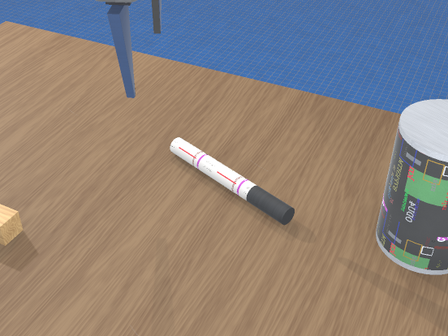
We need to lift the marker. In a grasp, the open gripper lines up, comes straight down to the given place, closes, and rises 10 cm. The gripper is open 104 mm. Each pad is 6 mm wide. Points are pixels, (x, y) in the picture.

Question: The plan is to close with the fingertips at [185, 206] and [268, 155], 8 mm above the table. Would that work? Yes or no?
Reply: Yes
